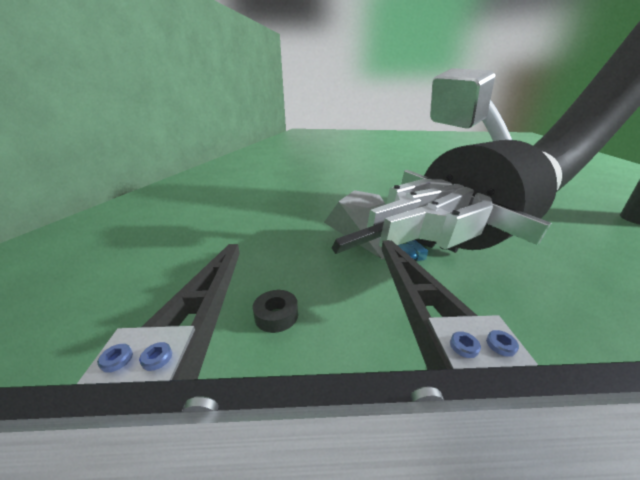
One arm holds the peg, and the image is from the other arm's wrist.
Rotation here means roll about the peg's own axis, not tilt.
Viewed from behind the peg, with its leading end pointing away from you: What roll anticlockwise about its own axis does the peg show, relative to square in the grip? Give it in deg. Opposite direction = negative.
22

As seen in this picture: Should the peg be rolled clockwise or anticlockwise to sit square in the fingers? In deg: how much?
22° anticlockwise
